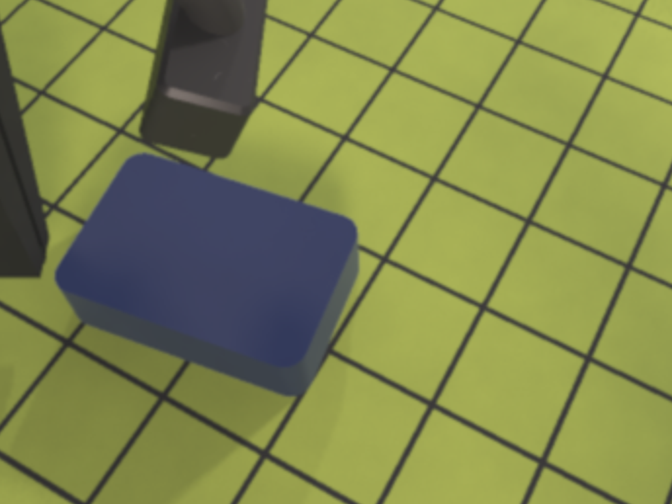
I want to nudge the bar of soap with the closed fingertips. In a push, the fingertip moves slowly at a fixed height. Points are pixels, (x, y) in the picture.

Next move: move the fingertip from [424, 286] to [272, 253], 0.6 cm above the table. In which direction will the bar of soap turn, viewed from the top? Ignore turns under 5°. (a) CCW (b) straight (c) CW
a
